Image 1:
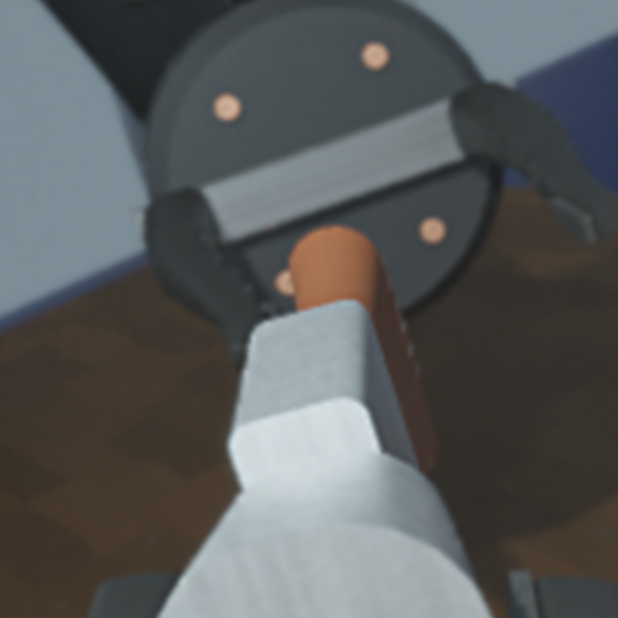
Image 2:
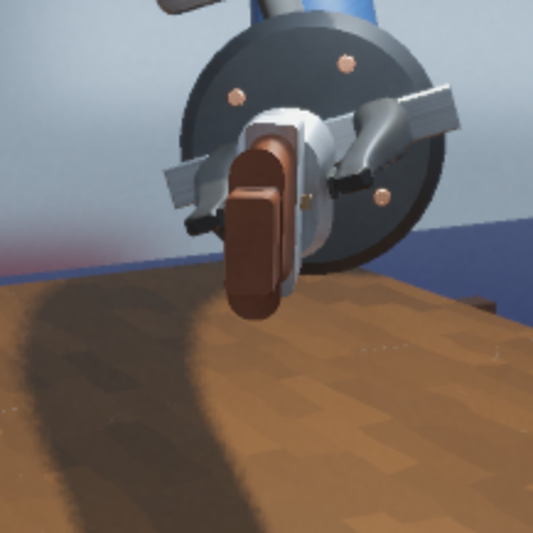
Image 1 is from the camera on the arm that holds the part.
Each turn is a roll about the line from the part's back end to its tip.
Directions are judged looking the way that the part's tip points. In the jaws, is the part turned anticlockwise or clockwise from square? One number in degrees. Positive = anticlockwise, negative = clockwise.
+17.4
